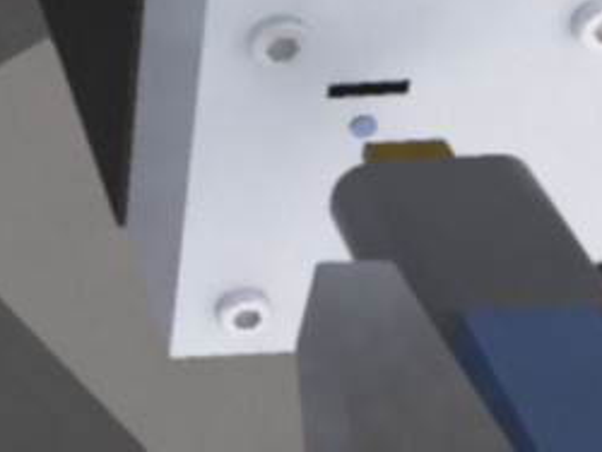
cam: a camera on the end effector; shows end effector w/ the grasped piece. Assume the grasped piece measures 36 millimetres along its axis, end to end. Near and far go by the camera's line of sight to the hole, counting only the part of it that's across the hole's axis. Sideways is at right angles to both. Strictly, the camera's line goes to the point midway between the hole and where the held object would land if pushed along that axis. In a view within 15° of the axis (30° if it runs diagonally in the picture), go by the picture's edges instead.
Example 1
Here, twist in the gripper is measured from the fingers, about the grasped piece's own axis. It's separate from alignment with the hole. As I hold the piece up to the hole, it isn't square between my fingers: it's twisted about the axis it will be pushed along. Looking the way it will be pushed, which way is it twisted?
Counterclockwise
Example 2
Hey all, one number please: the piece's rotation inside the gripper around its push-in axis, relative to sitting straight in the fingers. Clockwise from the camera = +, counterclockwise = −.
-4°
